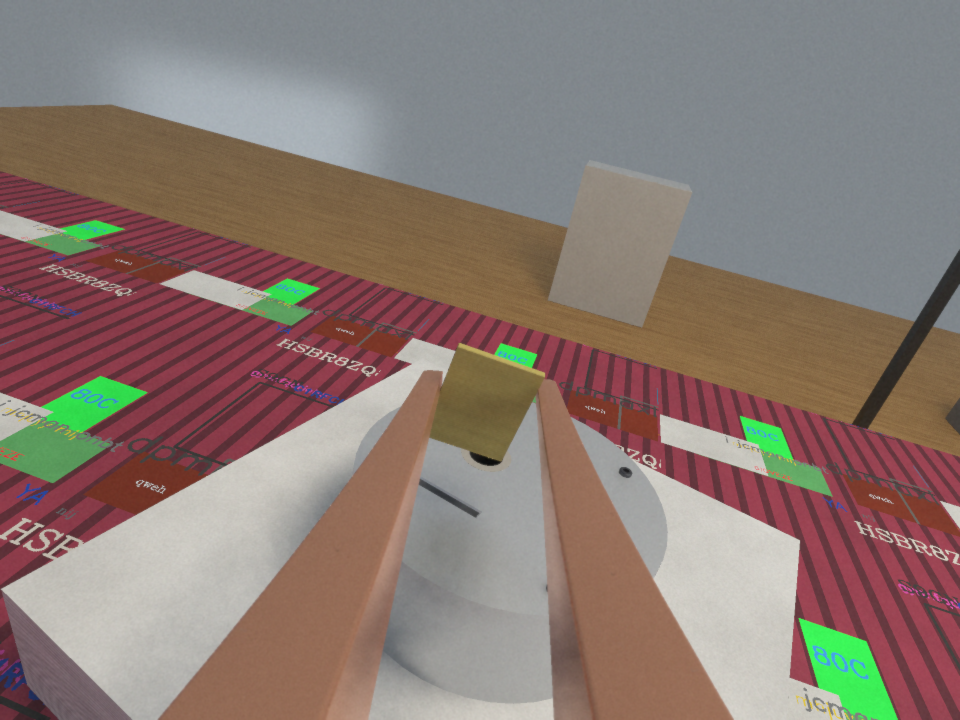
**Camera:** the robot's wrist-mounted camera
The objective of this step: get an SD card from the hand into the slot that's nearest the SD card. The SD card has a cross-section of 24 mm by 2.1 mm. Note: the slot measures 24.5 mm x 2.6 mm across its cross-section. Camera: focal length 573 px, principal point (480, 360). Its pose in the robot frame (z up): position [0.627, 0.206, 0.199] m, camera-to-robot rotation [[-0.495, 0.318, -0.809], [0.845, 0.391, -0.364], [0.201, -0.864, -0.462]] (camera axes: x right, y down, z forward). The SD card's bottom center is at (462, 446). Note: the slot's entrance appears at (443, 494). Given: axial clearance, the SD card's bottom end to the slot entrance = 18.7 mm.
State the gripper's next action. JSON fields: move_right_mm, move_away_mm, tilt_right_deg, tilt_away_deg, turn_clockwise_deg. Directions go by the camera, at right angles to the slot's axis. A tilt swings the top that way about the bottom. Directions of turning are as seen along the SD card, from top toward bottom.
{"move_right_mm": -2.2, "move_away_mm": -0.2, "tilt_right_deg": -9, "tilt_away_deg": 4, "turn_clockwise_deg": 27}
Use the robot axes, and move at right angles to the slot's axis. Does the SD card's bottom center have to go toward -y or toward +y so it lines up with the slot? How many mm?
-y, 2.0 mm
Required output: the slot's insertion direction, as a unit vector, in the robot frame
[0.00, 0.00, -1.00]
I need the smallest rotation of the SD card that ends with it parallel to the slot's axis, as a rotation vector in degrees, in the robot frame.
[10, 0, 0]
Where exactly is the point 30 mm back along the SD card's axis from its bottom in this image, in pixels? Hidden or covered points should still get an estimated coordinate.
(499, 365)
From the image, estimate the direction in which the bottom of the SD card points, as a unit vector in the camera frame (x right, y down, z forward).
[-0.34, 0.78, 0.52]
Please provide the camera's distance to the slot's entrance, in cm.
17.8 cm
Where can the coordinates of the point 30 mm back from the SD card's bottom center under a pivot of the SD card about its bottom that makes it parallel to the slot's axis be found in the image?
(483, 356)
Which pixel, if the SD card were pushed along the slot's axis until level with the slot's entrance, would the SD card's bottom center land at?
(451, 495)
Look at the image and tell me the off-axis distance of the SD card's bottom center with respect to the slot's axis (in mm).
2.2 mm
